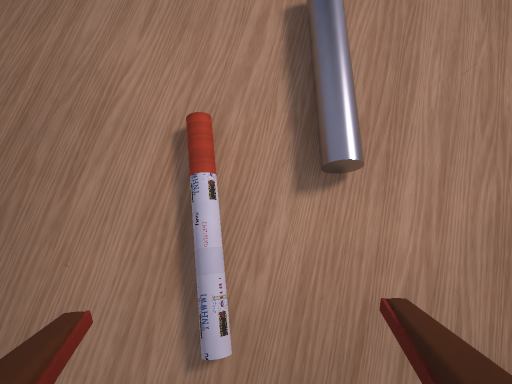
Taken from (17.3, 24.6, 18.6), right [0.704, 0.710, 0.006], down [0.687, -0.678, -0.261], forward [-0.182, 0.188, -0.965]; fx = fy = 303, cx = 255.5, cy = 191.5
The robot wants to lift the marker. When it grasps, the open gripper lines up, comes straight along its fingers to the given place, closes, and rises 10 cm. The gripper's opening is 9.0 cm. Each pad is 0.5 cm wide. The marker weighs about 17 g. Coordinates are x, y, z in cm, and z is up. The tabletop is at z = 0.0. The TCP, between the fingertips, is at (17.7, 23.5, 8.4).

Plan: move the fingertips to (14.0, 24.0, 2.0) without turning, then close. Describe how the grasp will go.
The fingers miss it, and close on air.

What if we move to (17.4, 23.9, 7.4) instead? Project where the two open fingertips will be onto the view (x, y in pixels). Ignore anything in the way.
(113, 296) and (369, 285)

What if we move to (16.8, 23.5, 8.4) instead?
(75, 295) and (359, 283)

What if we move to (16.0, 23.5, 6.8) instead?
(87, 276) and (328, 266)

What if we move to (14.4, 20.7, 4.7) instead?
(39, 295) and (247, 286)

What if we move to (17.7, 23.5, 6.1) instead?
(123, 307) and (355, 298)
